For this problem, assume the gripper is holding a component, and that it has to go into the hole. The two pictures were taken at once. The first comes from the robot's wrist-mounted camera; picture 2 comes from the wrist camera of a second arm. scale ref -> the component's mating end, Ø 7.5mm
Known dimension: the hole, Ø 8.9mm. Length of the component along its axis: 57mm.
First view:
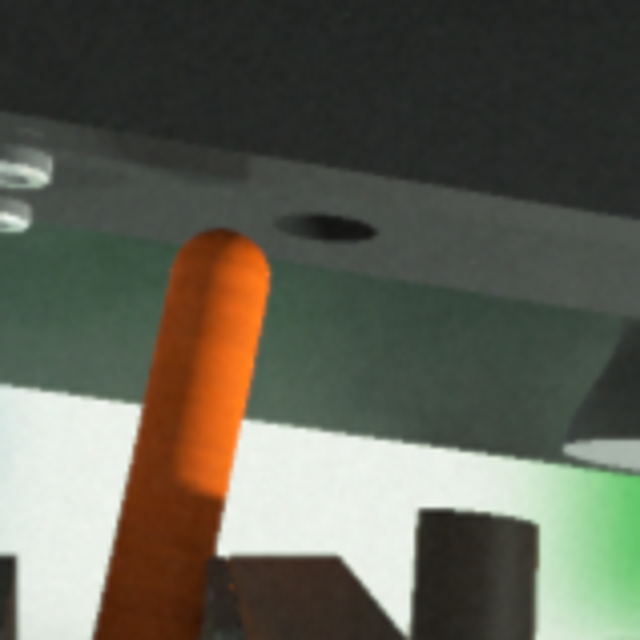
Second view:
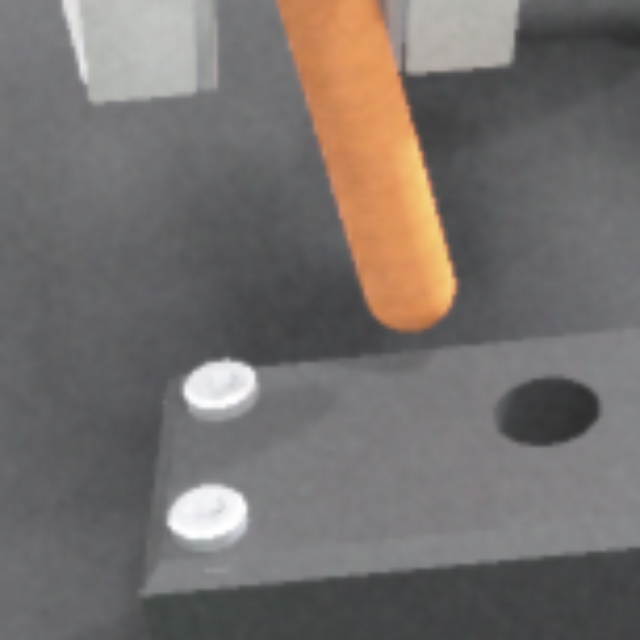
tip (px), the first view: (229, 231)
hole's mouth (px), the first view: (324, 228)
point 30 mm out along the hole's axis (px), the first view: (295, 599)
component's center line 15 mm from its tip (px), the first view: (189, 423)
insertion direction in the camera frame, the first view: [0.12, -0.92, 0.36]
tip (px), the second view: (418, 319)
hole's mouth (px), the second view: (546, 411)
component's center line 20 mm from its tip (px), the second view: (364, 130)
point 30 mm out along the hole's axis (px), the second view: (507, 101)
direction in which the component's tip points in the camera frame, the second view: [0.21, 0.76, 0.61]
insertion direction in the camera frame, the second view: [0.13, 0.81, 0.58]
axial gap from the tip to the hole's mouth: 4 mm
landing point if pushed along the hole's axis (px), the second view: (424, 356)
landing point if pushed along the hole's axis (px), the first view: (234, 183)

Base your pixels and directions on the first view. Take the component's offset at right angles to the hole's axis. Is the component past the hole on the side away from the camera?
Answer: No

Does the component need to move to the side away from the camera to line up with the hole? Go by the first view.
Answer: Yes

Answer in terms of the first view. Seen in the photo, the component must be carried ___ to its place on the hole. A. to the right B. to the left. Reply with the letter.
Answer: A

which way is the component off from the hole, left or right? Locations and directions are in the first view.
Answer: left

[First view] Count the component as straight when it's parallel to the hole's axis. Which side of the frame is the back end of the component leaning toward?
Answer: Left

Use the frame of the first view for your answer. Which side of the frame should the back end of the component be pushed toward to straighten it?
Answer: Right

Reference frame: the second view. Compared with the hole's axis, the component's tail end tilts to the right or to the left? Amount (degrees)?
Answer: left, 5°

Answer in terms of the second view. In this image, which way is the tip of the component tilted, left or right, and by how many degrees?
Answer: Right, 5 degrees
